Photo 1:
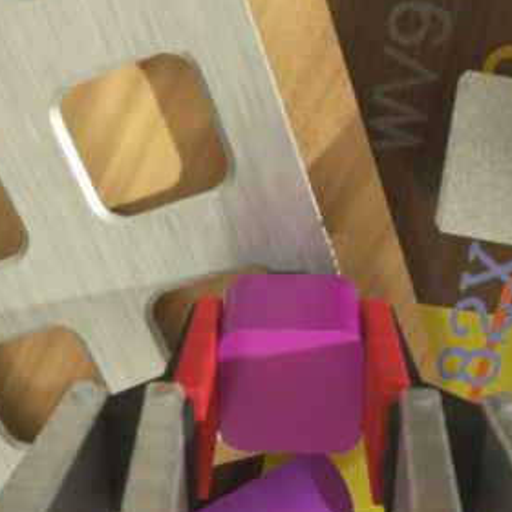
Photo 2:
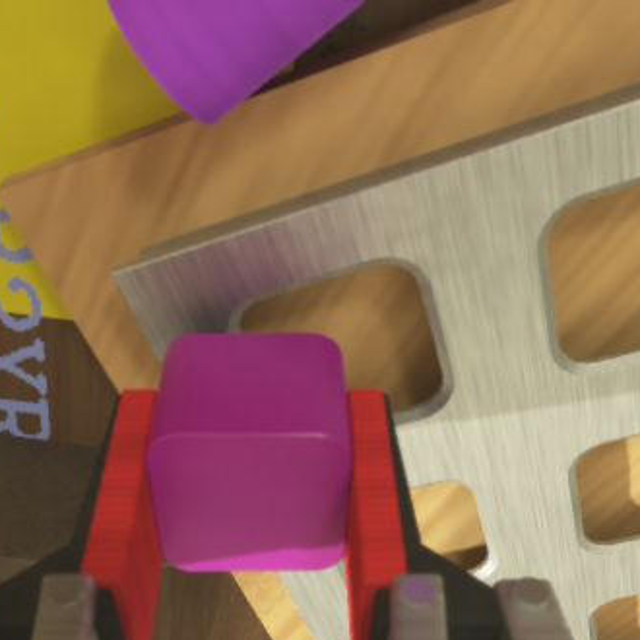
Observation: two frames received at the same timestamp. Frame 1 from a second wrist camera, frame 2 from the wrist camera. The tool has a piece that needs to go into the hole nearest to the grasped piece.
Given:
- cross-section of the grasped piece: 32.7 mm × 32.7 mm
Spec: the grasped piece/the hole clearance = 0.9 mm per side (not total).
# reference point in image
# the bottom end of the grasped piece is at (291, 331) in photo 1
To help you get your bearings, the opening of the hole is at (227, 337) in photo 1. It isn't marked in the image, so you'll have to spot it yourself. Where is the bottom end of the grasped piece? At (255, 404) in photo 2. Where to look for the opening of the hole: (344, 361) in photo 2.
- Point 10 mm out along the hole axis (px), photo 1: (224, 357)
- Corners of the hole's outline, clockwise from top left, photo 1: (143, 301), (266, 263), (308, 373), (191, 404)
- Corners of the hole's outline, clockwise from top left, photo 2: (227, 313), (412, 257), (450, 404), (288, 446)
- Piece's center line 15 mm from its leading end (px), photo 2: (253, 456)
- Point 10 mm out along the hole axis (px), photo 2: (347, 393)
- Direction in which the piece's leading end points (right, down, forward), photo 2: [0.00, -0.68, 0.73]
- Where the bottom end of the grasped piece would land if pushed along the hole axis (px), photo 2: (256, 385)
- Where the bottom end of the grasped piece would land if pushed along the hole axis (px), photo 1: (291, 319)

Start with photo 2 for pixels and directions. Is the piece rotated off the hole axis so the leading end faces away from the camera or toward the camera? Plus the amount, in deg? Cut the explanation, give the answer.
0.4° away

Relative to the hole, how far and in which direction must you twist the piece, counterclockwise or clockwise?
Twist it 19.1° counterclockwise.

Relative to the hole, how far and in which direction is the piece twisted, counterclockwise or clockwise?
It's twisted 19.1° clockwise.

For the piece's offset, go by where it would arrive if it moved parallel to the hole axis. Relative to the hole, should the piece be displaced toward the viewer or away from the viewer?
Toward the viewer

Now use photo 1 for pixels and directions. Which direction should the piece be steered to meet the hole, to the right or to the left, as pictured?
It should be steered to the left.

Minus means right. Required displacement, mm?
16.5 mm
